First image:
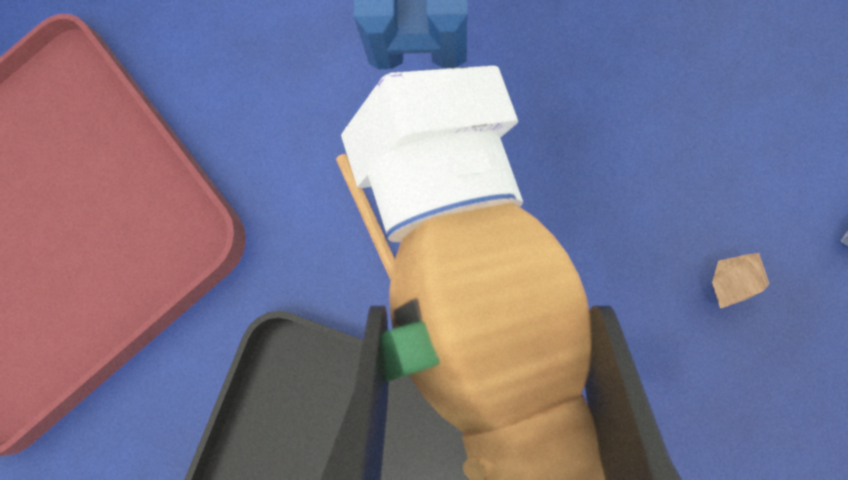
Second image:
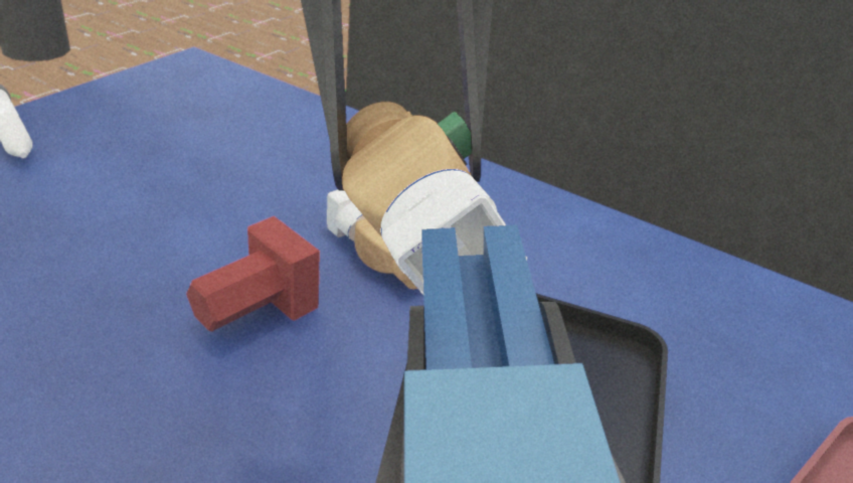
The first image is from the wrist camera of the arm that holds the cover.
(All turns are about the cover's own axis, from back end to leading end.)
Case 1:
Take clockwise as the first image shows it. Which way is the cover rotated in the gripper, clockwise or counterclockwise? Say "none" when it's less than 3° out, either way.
Clockwise
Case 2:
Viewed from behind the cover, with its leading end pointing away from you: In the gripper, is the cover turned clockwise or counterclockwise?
Clockwise
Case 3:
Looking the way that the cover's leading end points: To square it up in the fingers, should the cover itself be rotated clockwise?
No
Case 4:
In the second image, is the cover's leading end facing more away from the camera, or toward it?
Toward
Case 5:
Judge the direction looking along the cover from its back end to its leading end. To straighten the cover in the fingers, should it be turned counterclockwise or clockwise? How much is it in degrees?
28° counterclockwise
